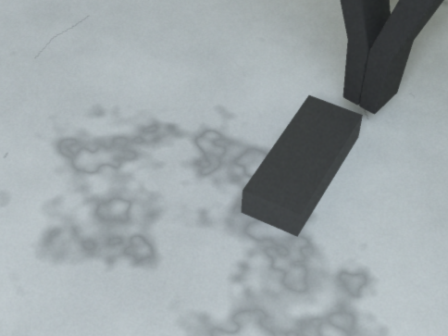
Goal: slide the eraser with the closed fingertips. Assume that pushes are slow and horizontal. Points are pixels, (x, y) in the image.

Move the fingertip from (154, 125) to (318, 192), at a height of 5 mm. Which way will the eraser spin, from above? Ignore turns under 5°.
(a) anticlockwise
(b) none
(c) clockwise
a
